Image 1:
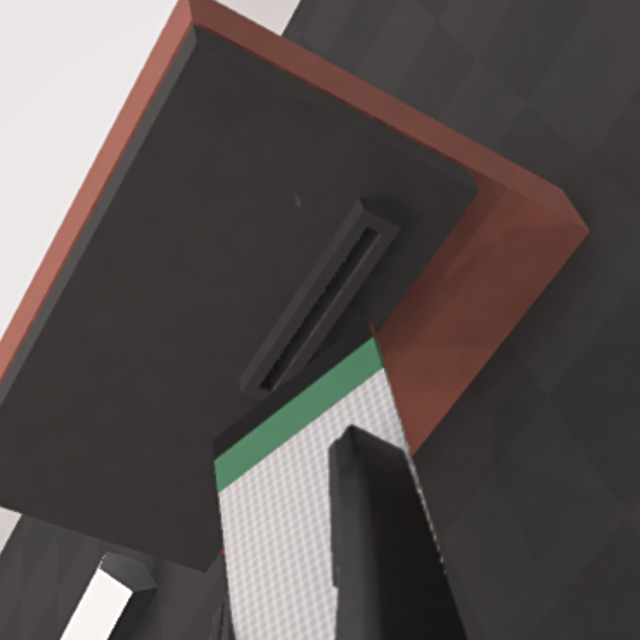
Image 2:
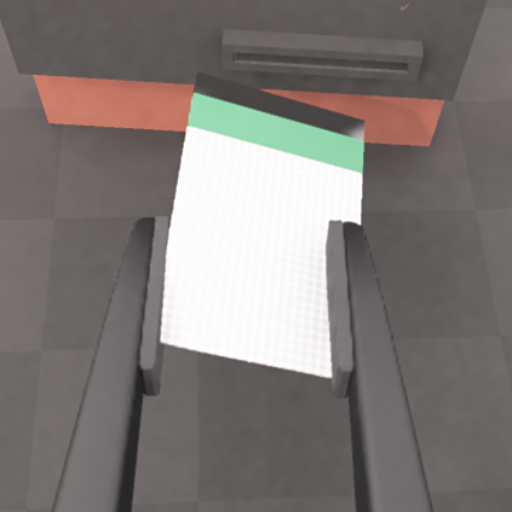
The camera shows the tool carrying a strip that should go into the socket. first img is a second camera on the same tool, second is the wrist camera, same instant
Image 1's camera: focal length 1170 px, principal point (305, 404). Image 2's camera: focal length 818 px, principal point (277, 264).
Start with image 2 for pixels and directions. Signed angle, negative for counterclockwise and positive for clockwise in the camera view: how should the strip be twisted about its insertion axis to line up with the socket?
-17°

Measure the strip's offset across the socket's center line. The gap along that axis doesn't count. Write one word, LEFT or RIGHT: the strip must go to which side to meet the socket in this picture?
RIGHT

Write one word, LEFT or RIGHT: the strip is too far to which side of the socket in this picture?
LEFT

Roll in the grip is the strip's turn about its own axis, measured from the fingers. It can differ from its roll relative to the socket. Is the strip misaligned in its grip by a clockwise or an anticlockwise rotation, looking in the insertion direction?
Clockwise

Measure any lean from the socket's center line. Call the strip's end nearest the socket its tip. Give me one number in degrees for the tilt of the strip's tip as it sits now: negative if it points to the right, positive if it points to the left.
-2°

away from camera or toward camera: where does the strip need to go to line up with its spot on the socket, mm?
away from camera, 3 mm

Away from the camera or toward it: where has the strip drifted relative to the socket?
Toward it

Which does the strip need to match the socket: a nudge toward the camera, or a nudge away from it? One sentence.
It needs a nudge away from the camera.
